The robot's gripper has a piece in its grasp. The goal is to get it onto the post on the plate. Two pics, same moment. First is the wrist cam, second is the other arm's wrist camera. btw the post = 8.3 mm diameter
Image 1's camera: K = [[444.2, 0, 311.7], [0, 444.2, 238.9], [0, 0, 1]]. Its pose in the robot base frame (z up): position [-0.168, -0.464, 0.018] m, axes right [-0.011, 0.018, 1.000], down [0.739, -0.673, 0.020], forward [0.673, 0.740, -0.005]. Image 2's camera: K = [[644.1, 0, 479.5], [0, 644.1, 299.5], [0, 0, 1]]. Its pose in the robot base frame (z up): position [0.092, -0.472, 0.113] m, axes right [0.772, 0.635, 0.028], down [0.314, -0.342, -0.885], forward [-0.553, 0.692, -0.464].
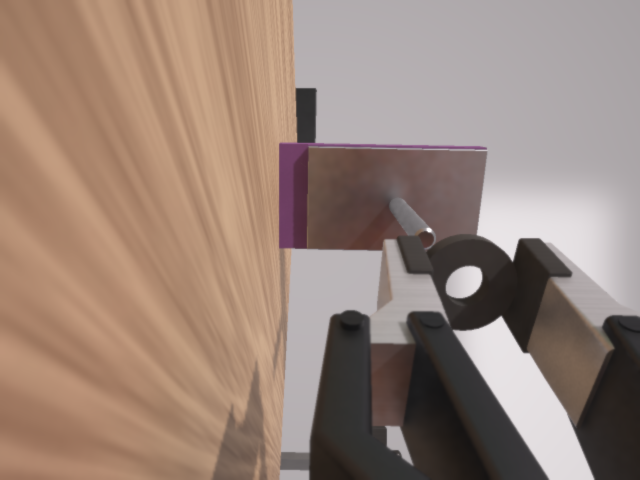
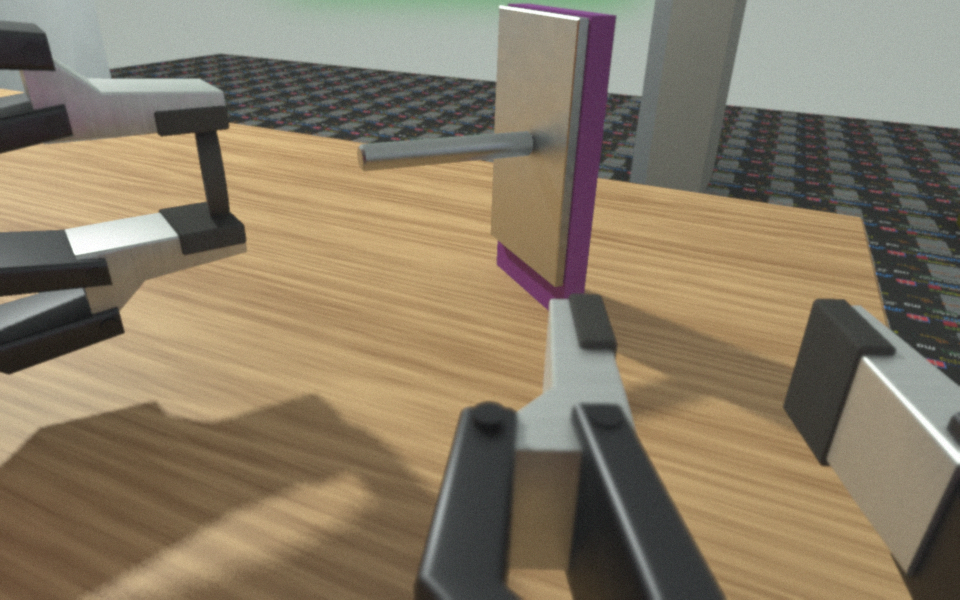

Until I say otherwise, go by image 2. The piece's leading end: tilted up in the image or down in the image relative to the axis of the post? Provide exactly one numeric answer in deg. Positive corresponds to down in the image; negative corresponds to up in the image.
0

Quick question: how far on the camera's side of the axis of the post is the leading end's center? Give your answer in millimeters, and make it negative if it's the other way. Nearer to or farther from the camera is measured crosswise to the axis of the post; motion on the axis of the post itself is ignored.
-0.1

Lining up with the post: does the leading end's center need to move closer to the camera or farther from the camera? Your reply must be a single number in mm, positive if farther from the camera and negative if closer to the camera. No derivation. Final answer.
-0.1
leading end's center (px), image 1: [461, 279]
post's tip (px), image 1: [425, 239]
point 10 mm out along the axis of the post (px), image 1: [432, 247]
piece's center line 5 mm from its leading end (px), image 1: [467, 285]
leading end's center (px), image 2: [221, 167]
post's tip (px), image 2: [359, 158]
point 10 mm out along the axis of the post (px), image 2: [327, 161]
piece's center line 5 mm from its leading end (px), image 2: [202, 169]
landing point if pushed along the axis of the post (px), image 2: [359, 155]
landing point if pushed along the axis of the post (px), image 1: [427, 238]
